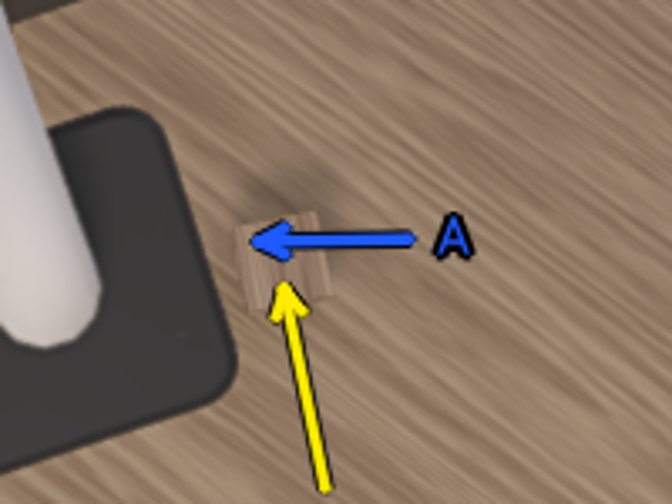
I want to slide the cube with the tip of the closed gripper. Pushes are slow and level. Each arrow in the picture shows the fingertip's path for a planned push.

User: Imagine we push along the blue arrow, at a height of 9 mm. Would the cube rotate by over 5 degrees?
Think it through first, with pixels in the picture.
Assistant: The push goes from (409, 238) to (258, 241).
In the picture, it goes mostly left.
The center of mass is at (280, 264).
The push's line passes above the center of mass.
Pushing left, above the center of mass, turns it counterclockwise.
Answer: Yes
